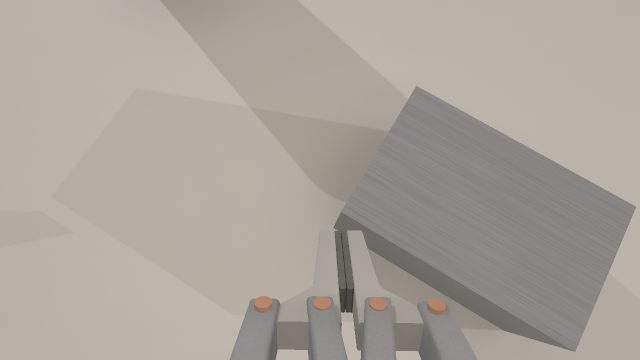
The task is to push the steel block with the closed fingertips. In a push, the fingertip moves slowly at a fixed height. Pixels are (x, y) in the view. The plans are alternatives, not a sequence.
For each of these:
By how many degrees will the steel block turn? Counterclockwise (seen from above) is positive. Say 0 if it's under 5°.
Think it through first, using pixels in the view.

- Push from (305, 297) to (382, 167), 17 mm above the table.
Center of mass: (463, 218)
Looking along the push, its line passes 41 mm left of the center of mass.
Pushing on the left turns it clockwise.
Answer: -31

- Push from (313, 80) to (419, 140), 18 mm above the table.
Center of mass: (463, 218)
Looking along the push, its line passes 25 mm left of the center of mass.
Pushing on the left turns it clockwise.
Answer: -12

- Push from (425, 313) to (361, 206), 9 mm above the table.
Center of mass: (463, 218)
Looking along the push, its line passes 33 mm left of the center of mass.
Pushing on the left turns it clockwise.
Answer: -18

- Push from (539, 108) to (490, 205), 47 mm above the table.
Center of mass: (463, 218)
Looking along the push, its line passes 1 mm left of the center of mass.
That leaves almost no lever to turn it.
Answer: 0

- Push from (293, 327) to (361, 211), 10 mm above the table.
Center of mass: (463, 218)
Looking along the push, its line passes 39 mm left of the center of mass.
Pushing on the left turns it clockwise.
Answer: -14
